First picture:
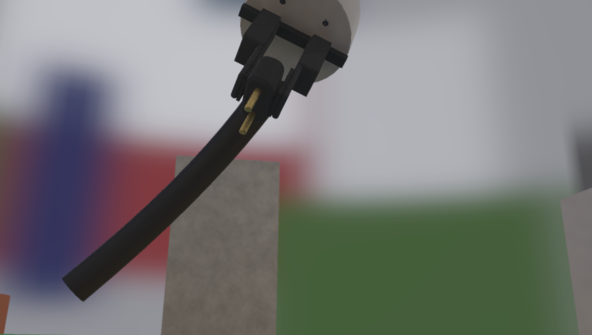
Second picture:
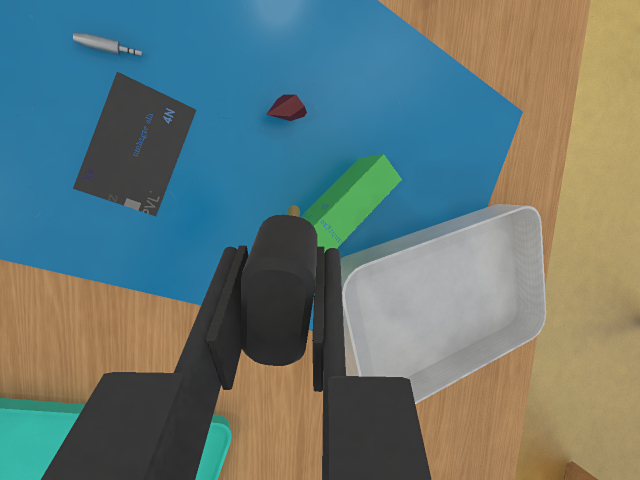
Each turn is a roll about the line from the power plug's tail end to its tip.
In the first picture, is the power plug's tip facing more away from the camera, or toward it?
toward
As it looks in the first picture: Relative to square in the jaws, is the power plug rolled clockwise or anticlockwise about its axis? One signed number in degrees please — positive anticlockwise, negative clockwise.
7
